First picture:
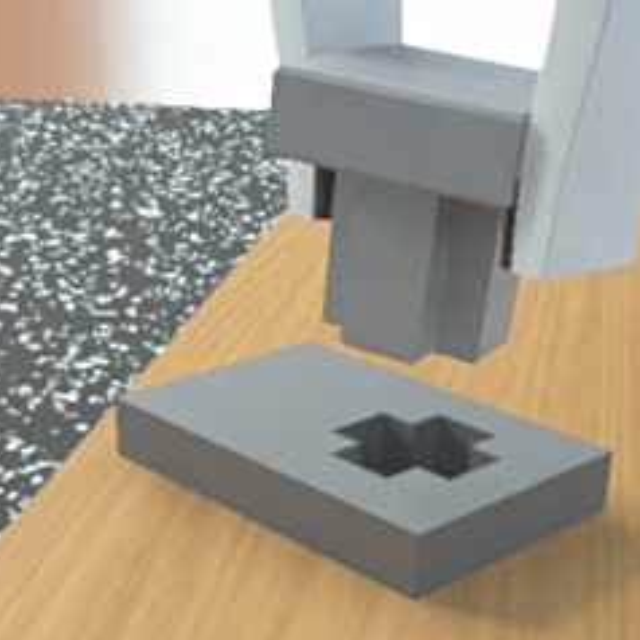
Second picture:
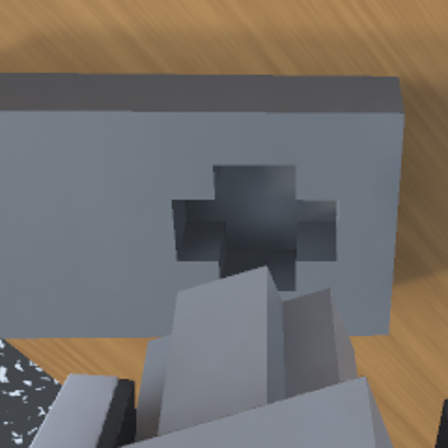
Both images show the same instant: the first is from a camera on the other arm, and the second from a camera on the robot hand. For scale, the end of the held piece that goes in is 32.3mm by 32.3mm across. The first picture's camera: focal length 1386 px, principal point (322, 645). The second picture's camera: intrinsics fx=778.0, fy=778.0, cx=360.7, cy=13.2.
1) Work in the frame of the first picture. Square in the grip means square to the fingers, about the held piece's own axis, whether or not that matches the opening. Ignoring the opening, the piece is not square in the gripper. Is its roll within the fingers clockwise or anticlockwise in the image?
Anticlockwise

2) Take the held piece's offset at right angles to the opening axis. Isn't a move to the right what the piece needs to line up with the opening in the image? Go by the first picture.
Yes

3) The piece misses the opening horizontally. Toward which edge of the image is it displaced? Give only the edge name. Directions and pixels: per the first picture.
left

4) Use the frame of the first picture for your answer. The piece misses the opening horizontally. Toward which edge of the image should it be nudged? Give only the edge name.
right

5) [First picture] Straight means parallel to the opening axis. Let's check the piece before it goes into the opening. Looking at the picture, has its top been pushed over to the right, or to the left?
Right

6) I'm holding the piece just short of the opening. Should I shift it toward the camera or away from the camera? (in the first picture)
I should shift it away from the camera.

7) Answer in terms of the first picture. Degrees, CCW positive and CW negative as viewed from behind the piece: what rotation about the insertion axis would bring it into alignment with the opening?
-17°
